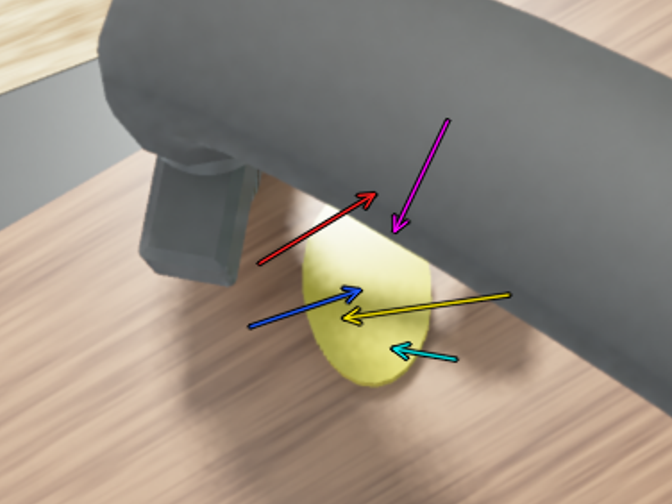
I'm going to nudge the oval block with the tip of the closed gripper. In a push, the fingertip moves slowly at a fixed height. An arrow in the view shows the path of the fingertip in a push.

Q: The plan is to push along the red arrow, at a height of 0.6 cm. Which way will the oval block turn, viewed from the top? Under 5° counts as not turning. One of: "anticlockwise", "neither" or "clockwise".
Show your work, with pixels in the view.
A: The push goes from (259, 263) to (374, 194).
In the view, it goes mostly right.
The center of mass is at (367, 288).
The push's line passes above the center of mass.
Pushing right, above the center of mass, turns it clockwise.
Answer: clockwise
